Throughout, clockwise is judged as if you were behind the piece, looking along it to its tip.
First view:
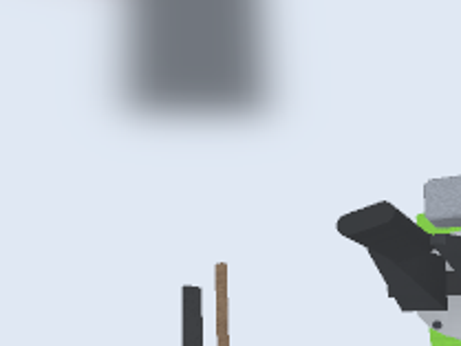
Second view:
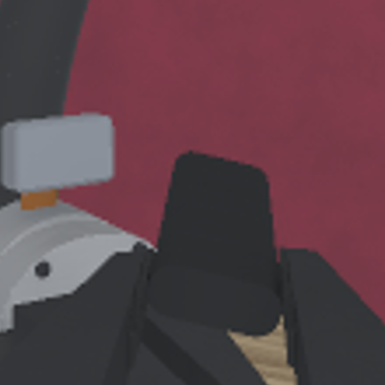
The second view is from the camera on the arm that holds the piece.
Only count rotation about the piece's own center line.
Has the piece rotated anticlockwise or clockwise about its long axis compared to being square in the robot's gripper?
Clockwise
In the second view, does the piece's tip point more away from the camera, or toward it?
Away
